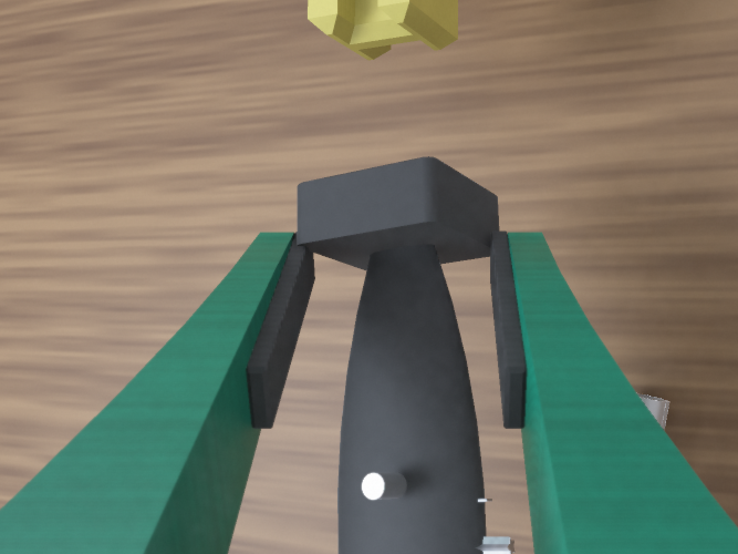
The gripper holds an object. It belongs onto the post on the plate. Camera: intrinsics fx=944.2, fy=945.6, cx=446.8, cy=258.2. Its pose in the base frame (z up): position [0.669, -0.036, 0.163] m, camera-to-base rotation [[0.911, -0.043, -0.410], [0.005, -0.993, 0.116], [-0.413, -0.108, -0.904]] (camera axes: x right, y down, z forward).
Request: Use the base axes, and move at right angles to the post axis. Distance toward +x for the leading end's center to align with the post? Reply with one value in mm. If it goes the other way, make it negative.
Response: -3

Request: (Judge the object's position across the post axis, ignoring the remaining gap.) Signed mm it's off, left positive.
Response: -3 mm

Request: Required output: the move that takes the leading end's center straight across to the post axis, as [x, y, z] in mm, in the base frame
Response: [-2.8, 0.0, 0.3]

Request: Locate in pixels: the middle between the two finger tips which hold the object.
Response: (402, 254)

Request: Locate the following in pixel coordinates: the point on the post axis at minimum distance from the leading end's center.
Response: (382, 191)

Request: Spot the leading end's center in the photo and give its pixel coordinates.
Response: (400, 190)

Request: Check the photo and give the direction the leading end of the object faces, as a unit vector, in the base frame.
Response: [-0.09, 0.99, -0.09]

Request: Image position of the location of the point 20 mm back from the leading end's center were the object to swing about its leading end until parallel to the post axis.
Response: (398, 329)

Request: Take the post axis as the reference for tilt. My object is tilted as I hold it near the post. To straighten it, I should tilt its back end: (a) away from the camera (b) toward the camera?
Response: a

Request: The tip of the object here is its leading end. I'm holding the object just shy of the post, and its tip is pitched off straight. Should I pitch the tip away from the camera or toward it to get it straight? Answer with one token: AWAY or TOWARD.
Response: TOWARD

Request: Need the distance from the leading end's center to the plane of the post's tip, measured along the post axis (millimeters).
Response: 22

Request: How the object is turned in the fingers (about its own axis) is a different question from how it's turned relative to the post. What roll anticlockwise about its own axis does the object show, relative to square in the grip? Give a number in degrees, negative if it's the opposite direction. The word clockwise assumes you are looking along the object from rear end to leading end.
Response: 27

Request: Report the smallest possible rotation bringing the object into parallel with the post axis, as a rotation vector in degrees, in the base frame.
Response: [5, 0, -5]

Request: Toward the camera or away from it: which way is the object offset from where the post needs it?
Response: Toward

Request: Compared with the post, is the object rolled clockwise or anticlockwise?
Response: anticlockwise

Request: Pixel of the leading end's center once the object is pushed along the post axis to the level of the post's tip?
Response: (402, 40)

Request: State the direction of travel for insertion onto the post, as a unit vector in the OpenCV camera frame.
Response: [0.01, -0.99, 0.12]
